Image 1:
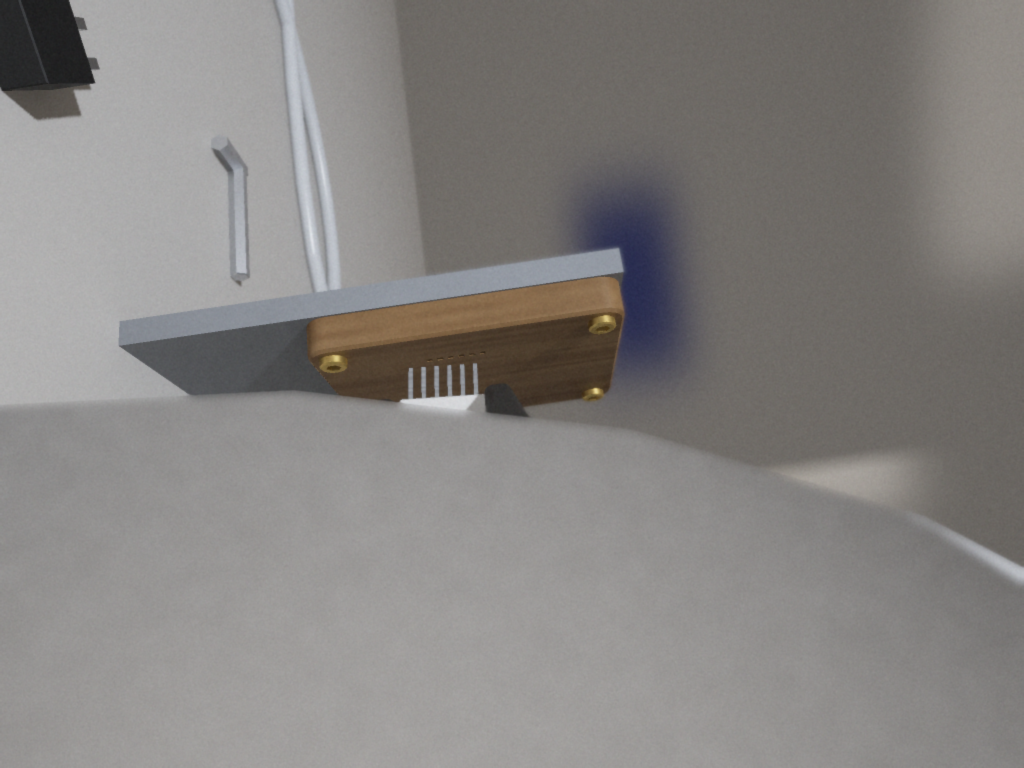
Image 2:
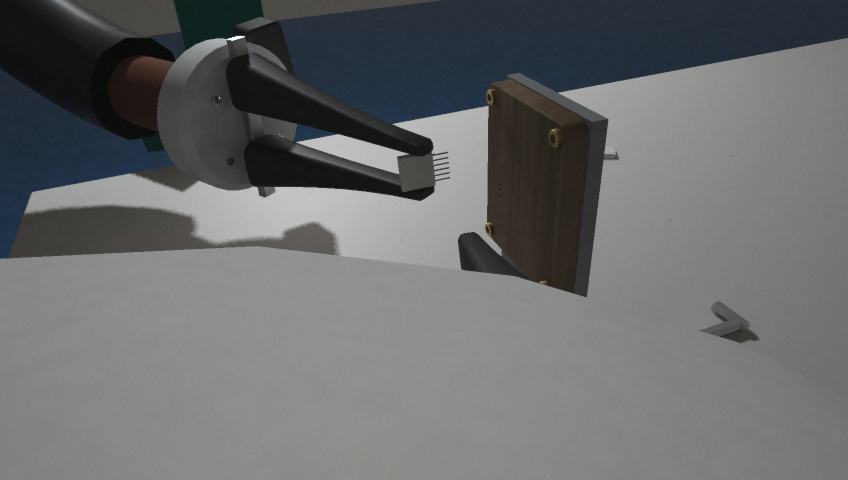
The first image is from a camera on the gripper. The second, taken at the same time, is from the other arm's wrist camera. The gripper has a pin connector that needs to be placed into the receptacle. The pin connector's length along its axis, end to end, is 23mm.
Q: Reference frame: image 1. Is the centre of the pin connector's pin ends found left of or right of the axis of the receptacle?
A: Left

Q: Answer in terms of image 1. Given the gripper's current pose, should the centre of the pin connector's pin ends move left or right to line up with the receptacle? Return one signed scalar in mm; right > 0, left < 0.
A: 3.1

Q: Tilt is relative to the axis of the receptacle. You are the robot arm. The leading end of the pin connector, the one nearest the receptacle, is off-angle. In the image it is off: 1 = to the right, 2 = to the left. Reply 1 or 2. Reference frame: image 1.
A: 1

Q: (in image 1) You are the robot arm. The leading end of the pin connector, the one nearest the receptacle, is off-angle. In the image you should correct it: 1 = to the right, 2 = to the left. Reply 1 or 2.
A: 2

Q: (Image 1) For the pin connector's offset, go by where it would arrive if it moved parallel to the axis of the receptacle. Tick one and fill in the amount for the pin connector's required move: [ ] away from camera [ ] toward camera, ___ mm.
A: Away from camera, 26.9 mm

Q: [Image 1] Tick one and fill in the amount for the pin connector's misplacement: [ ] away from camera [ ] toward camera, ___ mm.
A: Toward camera, 26.9 mm

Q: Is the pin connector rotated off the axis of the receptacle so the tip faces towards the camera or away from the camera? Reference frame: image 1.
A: Away

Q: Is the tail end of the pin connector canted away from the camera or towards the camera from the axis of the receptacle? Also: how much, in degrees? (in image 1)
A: 6 degrees towards

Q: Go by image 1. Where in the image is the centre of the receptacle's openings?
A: (456, 356)

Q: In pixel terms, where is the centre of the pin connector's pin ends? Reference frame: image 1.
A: (443, 366)

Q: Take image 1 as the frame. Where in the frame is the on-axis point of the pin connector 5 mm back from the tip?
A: (443, 389)

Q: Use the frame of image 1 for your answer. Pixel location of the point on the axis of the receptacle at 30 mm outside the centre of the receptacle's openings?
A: (470, 480)

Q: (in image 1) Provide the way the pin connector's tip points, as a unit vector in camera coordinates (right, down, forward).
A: [-0.06, -0.90, 0.44]

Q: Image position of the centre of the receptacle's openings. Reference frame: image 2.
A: (500, 182)

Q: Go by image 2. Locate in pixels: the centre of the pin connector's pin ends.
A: (448, 164)

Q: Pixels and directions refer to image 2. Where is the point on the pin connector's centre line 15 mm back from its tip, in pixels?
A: (416, 171)

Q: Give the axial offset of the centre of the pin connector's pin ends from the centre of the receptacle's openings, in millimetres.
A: 12.7

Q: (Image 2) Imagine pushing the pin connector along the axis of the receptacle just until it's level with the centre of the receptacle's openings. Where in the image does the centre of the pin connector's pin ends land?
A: (474, 160)

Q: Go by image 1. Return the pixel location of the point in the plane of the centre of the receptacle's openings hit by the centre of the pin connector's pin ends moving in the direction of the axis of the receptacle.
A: (436, 308)

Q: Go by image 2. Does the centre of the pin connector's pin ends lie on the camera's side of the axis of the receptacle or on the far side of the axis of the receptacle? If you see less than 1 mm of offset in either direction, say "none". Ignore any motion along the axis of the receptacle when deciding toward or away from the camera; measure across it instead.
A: Far side
